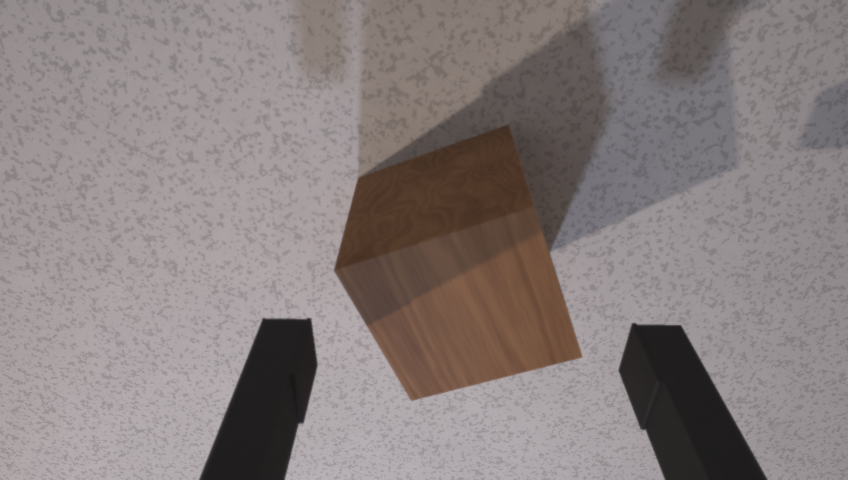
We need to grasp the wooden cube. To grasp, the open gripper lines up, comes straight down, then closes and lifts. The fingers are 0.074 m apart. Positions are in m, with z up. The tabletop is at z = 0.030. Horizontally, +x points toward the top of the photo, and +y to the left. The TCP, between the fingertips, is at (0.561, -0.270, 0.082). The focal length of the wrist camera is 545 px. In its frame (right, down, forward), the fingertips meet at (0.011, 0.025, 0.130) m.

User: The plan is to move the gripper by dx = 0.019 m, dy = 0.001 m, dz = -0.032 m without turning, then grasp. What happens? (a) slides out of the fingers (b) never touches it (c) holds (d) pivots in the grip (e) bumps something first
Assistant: c

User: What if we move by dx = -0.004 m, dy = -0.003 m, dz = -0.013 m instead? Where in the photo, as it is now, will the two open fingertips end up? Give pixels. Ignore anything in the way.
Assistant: (336, 320) and (618, 324)
